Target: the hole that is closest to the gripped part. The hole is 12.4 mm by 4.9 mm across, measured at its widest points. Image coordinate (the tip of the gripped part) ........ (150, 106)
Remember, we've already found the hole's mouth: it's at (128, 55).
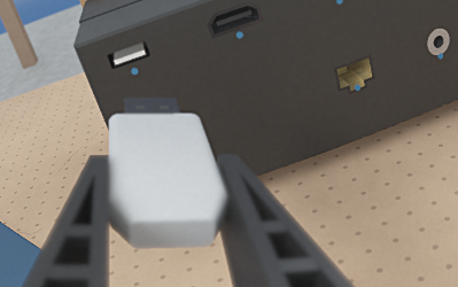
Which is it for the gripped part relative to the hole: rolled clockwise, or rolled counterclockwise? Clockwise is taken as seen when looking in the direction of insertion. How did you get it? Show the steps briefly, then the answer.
Across its tip, its midline runs from (123, 106) to (176, 106)
Matched to the hole, that would run from (125, 114) to (174, 97)
So it's rolled about 21° clockwise
So: clockwise

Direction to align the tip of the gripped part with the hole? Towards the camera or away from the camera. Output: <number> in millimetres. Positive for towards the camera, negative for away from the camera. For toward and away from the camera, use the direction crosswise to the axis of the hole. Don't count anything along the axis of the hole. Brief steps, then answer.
Tip at (150, 106), hole at (128, 55)
Gap along the axis ≈ 39.8 mm
Pushed straight in, it lands at (142, 55)
Its miss has a component of 1.7 px away from the camera
Scale that way ≈ 3.19 px/mm
Offset = 1.7 / 3.19 = 0.5 mm
So: 0.5

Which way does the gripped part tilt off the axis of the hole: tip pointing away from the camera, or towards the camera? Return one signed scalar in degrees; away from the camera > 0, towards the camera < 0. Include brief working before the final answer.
Tip at (150, 106)
30 mm back along its center line: (162, 174)
If it were straight, that would be at (158, 170)
The difference has a component of 4.4 px away from the camera
At about 4.87 px/mm, that's 4.4 / 4.87 = 0.9 mm
Its tail end leans asin(0.9 / 30) = 2° that way, so its tip points towards the camera
So: -2
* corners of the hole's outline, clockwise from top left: (106, 55), (145, 41), (150, 56), (112, 69)
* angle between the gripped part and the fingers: 2 deg
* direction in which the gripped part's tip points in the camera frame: [0.00, -0.39, 0.92]
